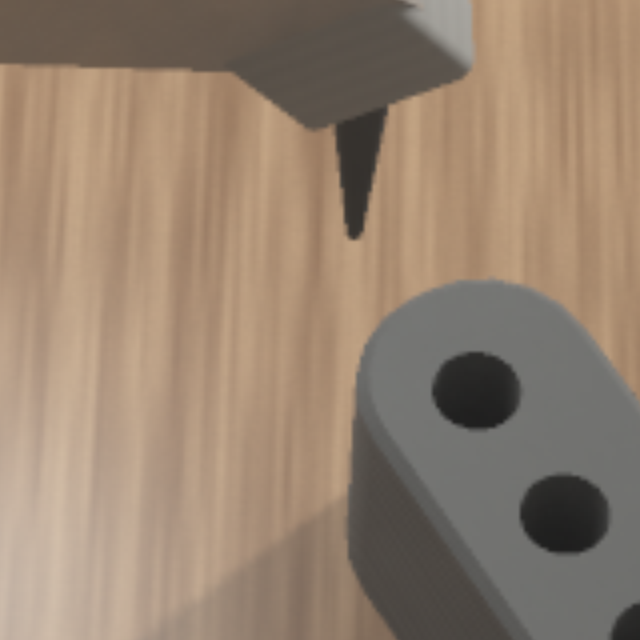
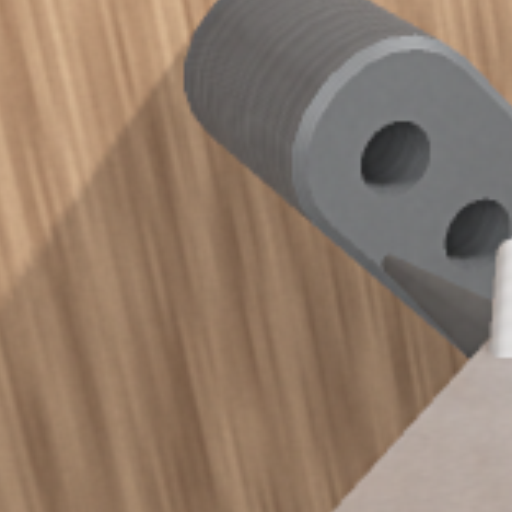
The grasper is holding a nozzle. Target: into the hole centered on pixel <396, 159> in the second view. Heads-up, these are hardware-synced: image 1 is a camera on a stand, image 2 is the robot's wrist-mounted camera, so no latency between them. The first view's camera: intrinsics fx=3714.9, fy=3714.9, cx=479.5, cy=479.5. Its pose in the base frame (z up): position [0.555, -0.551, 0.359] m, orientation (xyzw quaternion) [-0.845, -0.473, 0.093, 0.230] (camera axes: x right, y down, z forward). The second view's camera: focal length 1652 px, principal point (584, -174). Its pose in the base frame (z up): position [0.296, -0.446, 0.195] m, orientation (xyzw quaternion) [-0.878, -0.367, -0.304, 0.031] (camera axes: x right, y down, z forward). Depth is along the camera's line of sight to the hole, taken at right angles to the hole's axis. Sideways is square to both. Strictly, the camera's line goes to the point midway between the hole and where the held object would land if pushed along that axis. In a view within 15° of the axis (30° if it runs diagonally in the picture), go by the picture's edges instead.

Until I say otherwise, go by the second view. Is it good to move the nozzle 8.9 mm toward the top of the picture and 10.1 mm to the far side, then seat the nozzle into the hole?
Not yet. Tilt the nozzle's back end 2 degrees toward the bottom of the picture and 4 degrees to the far side, pivoting on its tip. Then make that move, and push it straight in.
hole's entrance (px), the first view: (476, 390)
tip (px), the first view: (354, 233)
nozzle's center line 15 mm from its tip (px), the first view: (358, 134)
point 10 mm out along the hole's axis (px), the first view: (482, 340)
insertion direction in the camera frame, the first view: [-0.06, 0.48, 0.88]
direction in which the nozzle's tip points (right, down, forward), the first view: [-0.05, 0.55, 0.84]
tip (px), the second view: (388, 262)
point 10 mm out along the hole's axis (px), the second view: (438, 189)
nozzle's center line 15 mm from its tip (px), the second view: (461, 314)
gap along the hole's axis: 24.2 mm
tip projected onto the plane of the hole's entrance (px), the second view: (287, 178)
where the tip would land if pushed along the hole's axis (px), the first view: (346, 361)
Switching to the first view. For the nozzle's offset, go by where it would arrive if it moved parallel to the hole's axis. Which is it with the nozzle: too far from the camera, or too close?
Too far from the camera, 2.0 mm.
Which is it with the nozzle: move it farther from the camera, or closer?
Move it closer to the camera, 2.0 mm.
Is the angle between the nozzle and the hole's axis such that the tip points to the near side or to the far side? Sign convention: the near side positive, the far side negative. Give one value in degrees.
5
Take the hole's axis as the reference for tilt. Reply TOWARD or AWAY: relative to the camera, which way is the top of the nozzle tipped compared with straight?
AWAY
